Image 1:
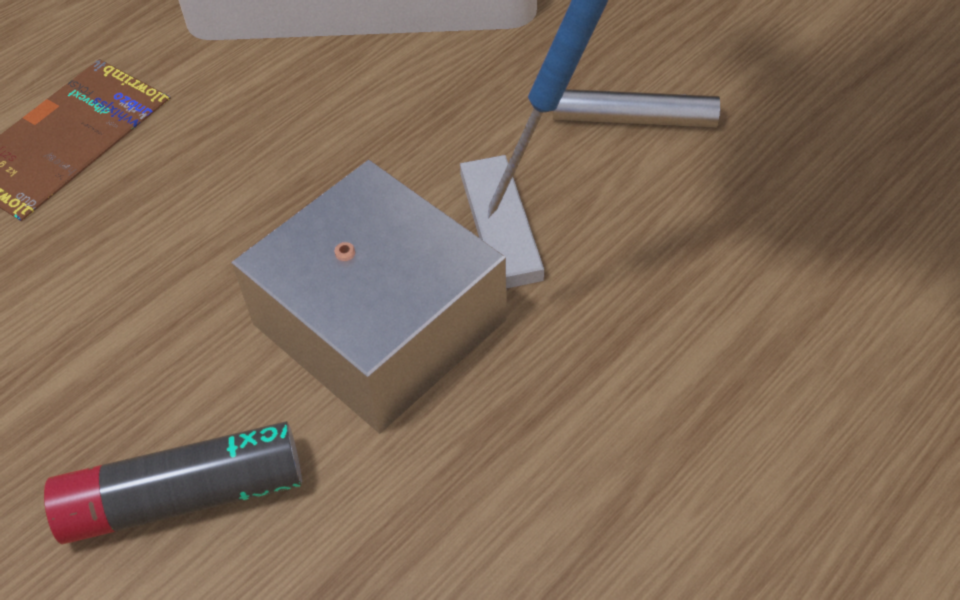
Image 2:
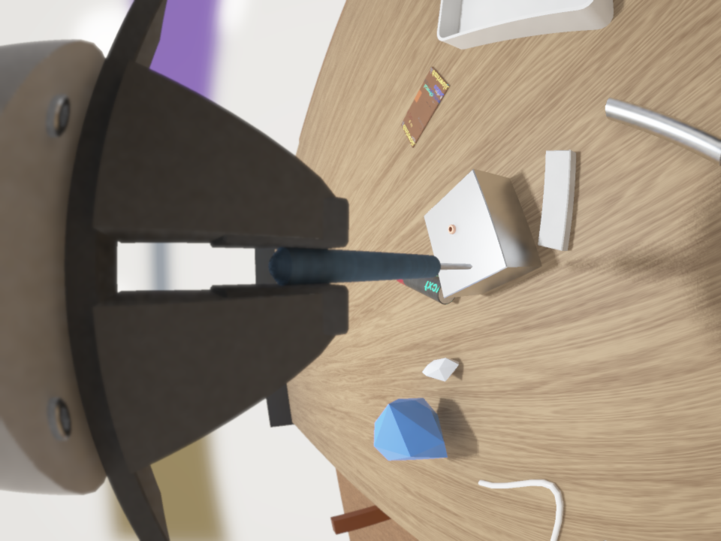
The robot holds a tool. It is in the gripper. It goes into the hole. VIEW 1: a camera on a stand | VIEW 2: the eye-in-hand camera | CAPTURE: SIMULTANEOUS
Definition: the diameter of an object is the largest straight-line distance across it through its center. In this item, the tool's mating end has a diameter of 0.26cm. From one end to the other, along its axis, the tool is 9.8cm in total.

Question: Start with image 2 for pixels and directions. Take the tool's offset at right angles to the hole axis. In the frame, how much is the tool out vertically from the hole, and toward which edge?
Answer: 18.6 mm, toward the bottom edge
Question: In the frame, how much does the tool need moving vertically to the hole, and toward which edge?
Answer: 18.6 mm, toward the top edge
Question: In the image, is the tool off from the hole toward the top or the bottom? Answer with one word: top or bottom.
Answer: bottom
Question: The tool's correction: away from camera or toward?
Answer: Away from the camera.
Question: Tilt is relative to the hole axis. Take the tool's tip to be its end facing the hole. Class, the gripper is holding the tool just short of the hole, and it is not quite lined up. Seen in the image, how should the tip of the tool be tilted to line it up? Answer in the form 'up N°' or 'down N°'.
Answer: up 3°
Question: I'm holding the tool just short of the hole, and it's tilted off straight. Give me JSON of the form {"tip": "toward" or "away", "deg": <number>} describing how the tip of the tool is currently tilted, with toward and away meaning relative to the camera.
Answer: {"tip": "away", "deg": 25}
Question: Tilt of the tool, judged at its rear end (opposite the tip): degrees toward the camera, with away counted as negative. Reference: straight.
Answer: 25°
